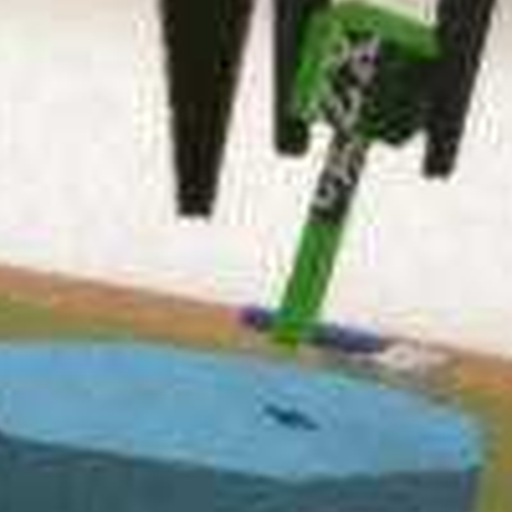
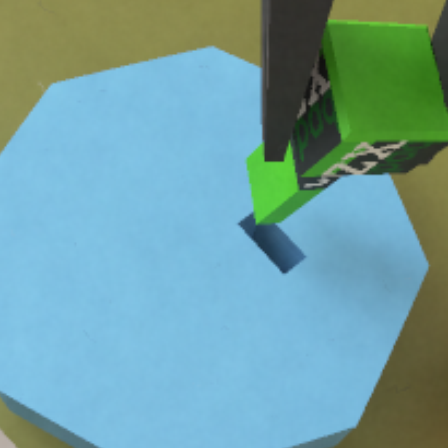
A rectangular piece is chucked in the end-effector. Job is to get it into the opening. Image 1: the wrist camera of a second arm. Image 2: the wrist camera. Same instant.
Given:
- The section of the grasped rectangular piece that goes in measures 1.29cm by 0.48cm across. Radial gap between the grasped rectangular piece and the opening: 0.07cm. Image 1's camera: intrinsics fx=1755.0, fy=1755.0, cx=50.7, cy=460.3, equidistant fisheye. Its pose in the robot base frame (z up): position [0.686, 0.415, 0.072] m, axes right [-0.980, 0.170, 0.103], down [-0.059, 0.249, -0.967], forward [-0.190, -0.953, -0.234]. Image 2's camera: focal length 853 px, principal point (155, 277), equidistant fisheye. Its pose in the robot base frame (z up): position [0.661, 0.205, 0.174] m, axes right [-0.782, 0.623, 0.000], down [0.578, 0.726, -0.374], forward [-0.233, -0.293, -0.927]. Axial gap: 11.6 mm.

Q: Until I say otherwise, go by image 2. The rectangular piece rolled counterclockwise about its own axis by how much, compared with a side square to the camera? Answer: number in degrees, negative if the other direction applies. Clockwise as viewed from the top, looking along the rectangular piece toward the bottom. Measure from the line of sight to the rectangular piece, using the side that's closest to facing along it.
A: -35.6
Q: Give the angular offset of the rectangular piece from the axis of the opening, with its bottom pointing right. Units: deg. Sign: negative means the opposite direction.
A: -15.3
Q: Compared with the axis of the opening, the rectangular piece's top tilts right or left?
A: Right
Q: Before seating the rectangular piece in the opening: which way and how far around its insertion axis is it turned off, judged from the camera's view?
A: clockwise 30.1°
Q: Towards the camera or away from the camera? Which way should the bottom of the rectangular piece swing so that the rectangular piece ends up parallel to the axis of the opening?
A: Towards
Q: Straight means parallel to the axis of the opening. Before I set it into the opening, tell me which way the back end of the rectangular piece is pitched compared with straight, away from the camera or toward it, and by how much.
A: Toward the camera by 5.2°
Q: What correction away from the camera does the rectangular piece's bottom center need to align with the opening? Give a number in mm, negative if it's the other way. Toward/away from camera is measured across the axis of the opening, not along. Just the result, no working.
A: -3.5
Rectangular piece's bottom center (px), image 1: (291, 337)
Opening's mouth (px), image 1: (290, 418)
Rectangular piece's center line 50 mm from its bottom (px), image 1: (383, 34)
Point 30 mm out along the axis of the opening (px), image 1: (315, 224)
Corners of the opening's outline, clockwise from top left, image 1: (258, 406), (295, 409), (323, 430), (285, 427)
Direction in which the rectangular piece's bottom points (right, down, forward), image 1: [-0.22, 0.86, 0.46]
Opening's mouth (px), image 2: (272, 240)
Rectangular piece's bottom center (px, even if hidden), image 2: (261, 192)
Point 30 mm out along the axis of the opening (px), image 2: (293, 166)
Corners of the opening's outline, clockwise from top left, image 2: (237, 223), (260, 206), (306, 257), (284, 274)
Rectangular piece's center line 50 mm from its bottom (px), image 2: (383, 83)
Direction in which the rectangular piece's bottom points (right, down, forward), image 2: [-0.23, 0.21, 0.95]
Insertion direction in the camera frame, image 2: [0.00, 0.37, 0.93]
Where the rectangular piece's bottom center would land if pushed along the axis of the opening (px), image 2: (254, 219)
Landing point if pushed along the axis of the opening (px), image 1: (281, 410)
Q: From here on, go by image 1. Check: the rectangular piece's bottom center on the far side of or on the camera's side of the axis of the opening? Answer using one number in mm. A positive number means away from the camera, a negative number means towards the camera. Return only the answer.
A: 5.5
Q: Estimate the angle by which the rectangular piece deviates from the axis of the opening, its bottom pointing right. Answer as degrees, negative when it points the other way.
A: -9.2
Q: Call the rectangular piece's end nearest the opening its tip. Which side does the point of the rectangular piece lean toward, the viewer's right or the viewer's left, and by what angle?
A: The viewer's left, 9.2°
